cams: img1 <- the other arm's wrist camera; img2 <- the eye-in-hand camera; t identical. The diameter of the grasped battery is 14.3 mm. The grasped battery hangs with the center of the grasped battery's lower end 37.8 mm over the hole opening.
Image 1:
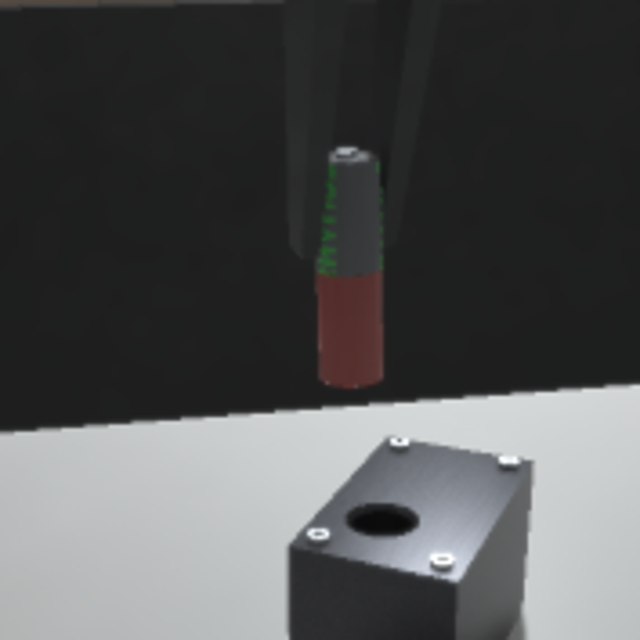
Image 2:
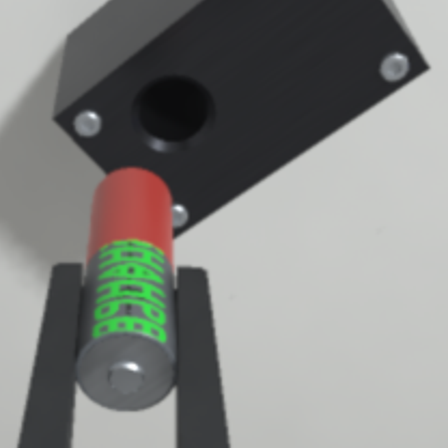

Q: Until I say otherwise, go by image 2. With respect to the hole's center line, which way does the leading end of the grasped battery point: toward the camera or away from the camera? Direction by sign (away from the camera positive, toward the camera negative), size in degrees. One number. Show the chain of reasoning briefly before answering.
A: If it were straight, the grasped battery would be seen about 32° from end-on
It's seen about 28° from end-on
Its rear end leans 32 - 28 = 4° toward the camera, so its leading end points away from the camera
Answer: 4
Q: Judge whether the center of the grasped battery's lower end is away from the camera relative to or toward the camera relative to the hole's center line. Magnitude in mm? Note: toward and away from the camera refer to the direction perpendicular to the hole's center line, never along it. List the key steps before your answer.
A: Image 2: leading end at [131, 203], hole at [173, 114]
Image 1: leading end at [351, 378], hole at [382, 519]
Let g be the gap along the axis, d the offset away from image 2's camera, and s the offset to the right in image 2
s ≈ -8.2 mm
In image 2 it looks 15.3 mm out along the axis: 0.45 g + 0.89 d + 0.04 s = 15.3
In image 1 it looks 31.9 mm out along the axis: 0.88 g - 0.4 d + 0.25 s = 31.9
Solving: g = 37.9 mm, d = -1.6 mm
Answer: toward, 1.6 mm
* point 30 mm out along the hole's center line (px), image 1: [385, 405]
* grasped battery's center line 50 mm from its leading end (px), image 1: [346, 156]
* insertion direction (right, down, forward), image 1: [0.00, 0.91, 0.41]
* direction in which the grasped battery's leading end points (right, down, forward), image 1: [0.03, 0.93, 0.36]
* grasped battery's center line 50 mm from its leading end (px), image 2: [126, 374]
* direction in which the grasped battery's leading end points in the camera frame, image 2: [0.05, -0.55, 0.83]
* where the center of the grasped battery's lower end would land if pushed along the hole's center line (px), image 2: [134, 108]
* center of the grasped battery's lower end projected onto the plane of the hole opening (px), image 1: [349, 524]
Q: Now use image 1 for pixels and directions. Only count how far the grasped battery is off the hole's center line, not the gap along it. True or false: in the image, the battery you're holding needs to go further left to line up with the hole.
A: False
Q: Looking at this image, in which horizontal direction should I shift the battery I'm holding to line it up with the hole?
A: To the right.
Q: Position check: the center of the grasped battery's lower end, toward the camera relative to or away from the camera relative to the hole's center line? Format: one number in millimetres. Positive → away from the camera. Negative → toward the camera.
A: -3.0
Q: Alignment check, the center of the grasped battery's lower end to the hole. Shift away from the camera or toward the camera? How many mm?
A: away, 3.0 mm
